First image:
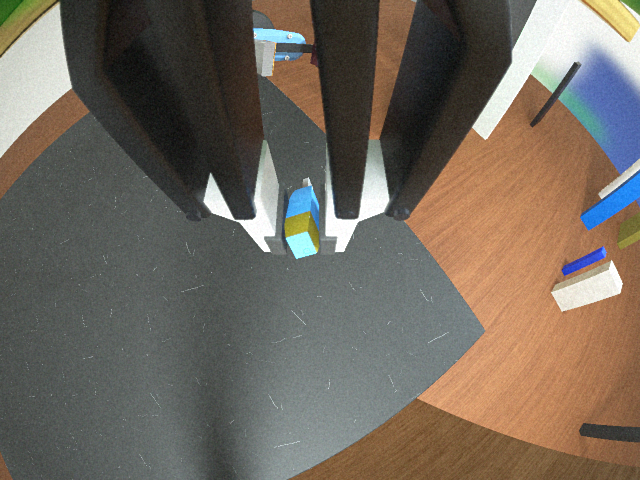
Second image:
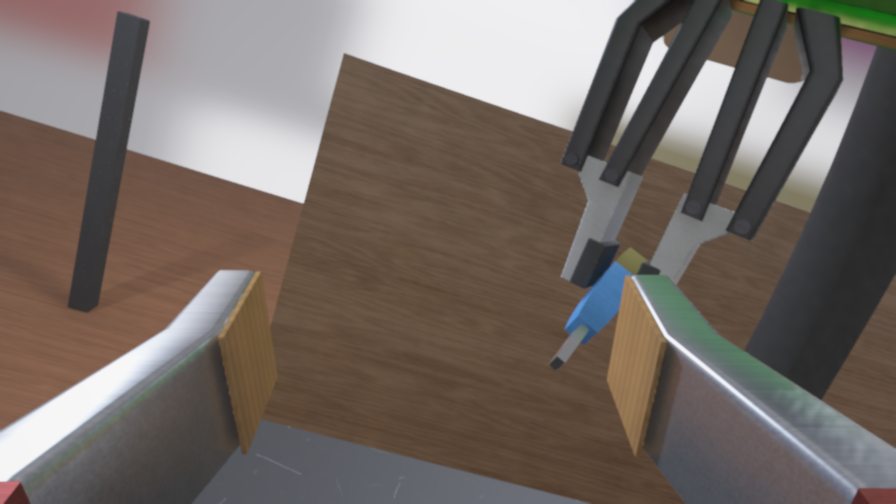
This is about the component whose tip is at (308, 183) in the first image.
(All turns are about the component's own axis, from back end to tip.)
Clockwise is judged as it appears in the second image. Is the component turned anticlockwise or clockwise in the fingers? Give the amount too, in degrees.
Clockwise, 19.0°

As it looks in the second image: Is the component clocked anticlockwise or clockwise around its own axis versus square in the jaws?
Clockwise

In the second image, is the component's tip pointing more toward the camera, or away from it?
Toward

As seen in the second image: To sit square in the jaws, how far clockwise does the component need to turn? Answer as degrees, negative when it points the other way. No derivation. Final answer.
-19.0

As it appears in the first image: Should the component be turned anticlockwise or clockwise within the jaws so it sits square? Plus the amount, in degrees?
Clockwise, 19.0°
